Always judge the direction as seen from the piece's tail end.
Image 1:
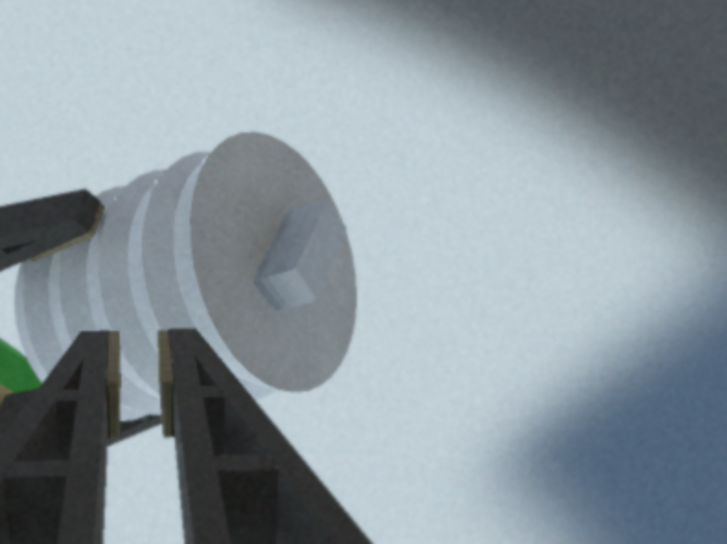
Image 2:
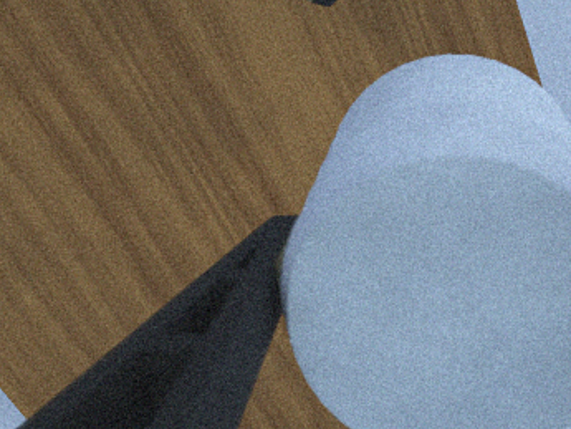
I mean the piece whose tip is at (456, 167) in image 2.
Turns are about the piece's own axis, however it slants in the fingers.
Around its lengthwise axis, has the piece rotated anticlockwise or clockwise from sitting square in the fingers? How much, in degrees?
anticlockwise, 12°
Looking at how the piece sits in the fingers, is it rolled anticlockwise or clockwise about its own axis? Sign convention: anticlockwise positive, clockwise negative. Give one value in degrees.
12
